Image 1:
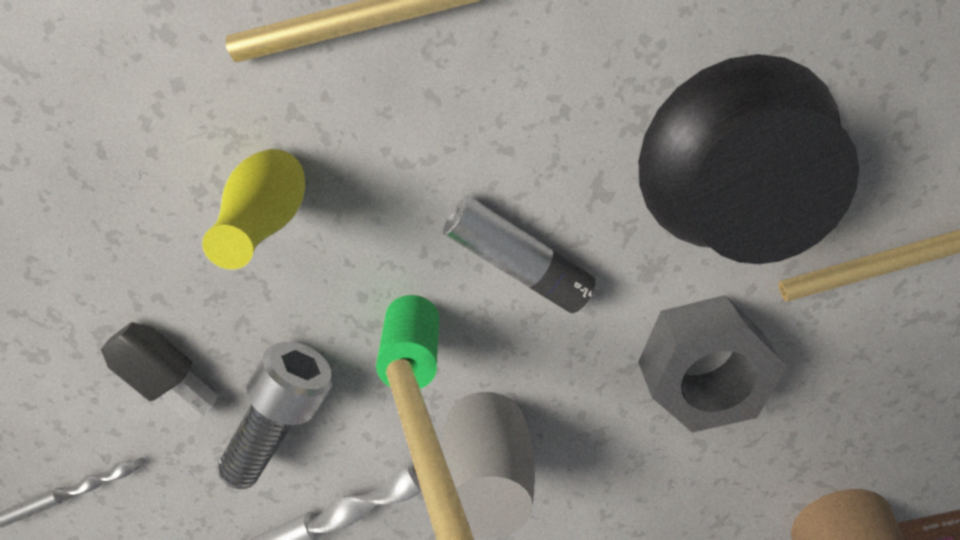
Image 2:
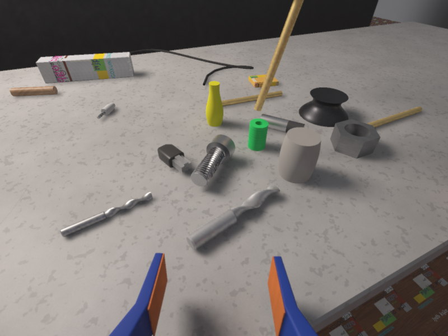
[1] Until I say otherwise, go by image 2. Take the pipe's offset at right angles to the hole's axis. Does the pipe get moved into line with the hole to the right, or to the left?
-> right
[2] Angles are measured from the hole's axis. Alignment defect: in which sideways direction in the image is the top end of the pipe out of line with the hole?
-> Right
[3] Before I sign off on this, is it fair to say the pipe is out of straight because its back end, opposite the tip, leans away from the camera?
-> Yes
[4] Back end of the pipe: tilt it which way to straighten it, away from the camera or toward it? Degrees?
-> Toward the camera, 7°
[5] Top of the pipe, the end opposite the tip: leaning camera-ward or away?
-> Away
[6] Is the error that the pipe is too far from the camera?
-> Yes
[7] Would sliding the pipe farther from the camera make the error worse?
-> Yes
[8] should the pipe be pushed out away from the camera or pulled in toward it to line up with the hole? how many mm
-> pulled in toward the camera, 6.7 mm
